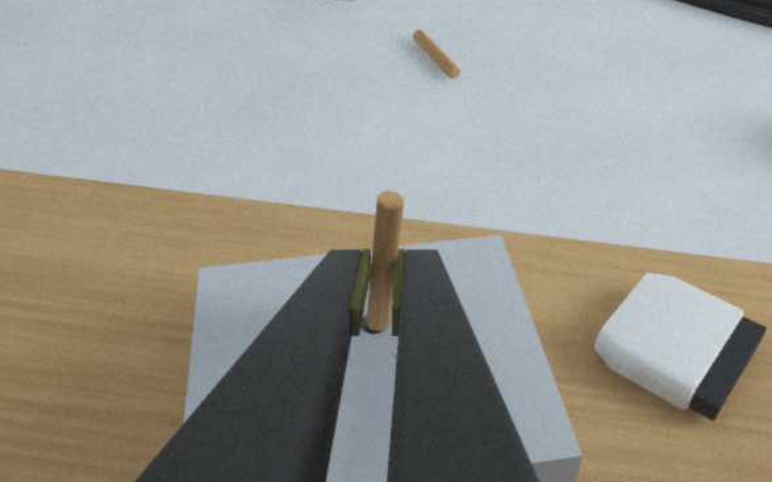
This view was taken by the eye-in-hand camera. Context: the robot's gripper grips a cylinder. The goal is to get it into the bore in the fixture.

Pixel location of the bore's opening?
(374, 323)

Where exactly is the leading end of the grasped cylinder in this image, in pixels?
(377, 322)

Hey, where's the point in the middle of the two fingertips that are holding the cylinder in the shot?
(384, 260)

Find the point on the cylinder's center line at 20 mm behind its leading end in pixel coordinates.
(384, 257)

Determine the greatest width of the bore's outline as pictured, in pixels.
28

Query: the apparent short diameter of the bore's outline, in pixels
21

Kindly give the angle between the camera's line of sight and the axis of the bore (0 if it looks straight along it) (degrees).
41

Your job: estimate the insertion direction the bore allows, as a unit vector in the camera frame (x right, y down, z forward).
[0.00, 0.77, 0.64]

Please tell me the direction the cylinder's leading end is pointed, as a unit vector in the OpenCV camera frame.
[-0.10, 0.77, 0.63]

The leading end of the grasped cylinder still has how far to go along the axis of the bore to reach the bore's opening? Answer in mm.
0.4 mm

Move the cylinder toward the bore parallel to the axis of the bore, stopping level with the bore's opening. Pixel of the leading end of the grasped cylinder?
(377, 324)

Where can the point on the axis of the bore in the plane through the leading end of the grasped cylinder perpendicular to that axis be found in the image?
(374, 322)

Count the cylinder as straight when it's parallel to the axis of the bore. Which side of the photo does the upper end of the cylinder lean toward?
The right.

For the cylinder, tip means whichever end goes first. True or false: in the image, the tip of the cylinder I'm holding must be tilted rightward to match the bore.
True

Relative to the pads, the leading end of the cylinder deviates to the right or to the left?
Left

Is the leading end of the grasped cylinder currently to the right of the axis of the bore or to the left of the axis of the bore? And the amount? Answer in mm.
0.8 mm right
